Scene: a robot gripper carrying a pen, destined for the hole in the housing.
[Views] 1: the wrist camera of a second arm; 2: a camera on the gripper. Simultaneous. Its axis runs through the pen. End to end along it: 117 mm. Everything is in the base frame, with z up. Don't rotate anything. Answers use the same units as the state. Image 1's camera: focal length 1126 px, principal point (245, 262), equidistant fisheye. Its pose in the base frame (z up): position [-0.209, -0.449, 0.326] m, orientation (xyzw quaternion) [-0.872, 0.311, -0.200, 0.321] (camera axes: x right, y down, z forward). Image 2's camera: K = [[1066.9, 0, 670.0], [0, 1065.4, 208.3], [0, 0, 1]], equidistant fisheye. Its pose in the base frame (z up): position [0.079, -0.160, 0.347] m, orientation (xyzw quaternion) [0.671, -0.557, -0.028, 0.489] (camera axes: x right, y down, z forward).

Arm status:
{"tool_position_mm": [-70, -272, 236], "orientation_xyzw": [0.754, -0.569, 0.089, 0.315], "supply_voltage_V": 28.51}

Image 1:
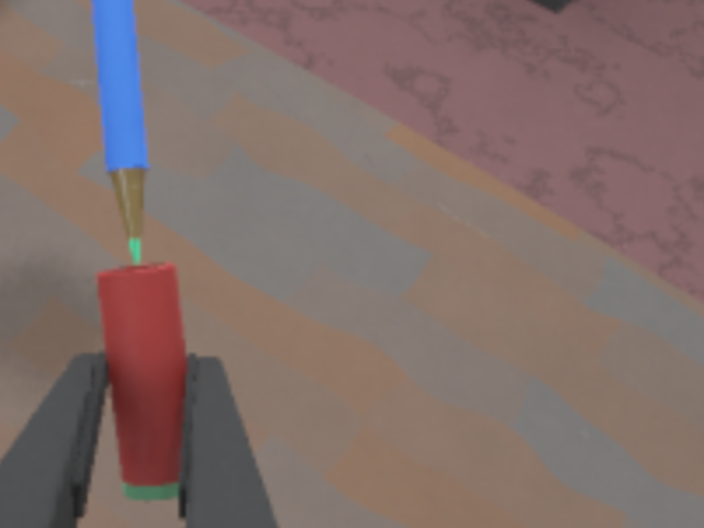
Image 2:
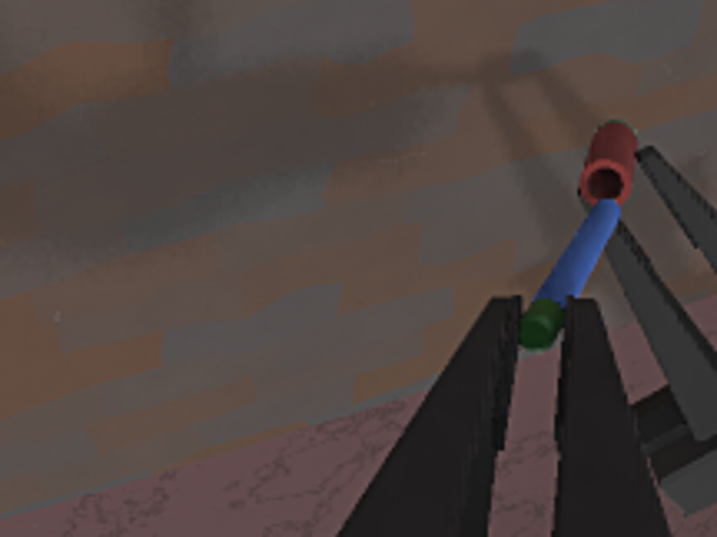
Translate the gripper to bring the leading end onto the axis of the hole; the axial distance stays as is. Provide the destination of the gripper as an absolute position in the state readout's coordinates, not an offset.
[-68, -269, 233]
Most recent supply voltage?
28.51 V
